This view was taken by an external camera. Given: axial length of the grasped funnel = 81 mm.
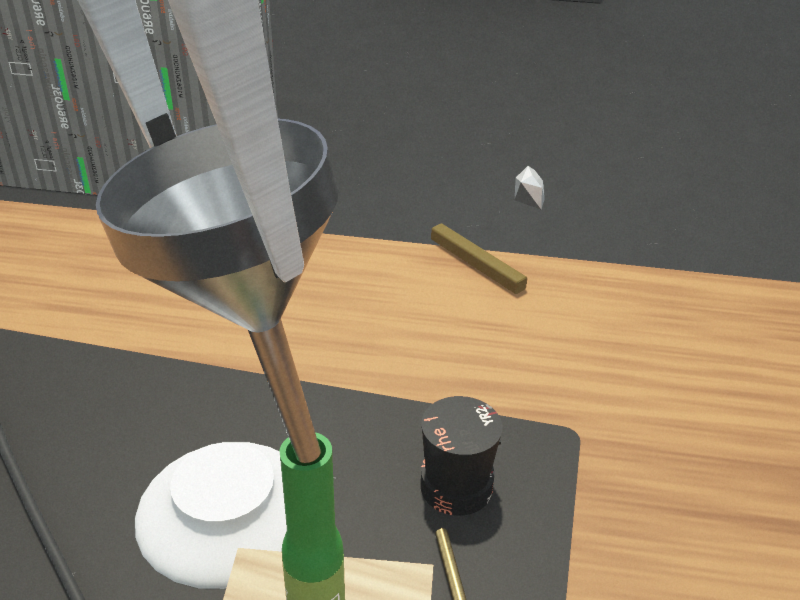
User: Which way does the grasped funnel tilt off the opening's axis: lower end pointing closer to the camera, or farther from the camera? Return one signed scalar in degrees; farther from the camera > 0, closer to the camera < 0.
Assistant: -3.2
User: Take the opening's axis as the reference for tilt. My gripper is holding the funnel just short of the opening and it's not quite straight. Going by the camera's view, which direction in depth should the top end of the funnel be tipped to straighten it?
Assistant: Toward the camera
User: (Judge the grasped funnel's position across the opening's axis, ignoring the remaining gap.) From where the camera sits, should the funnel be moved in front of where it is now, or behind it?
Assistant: behind
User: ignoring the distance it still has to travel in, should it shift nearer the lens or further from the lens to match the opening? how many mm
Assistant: further from the lens, 4 mm
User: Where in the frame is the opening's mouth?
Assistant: [305, 450]
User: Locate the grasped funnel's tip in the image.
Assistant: [308, 453]
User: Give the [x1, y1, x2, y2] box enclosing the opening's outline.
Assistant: [285, 435, 325, 465]
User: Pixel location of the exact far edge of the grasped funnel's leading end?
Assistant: [307, 444]
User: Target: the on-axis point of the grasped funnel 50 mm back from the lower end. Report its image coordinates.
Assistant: [254, 296]
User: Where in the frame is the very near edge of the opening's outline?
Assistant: [306, 465]
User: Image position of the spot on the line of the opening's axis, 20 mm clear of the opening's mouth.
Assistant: [302, 394]
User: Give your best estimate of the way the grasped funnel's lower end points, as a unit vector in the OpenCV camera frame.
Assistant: [0.18, 0.80, 0.58]
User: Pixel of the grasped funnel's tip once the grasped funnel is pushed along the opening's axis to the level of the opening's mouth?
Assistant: [308, 461]
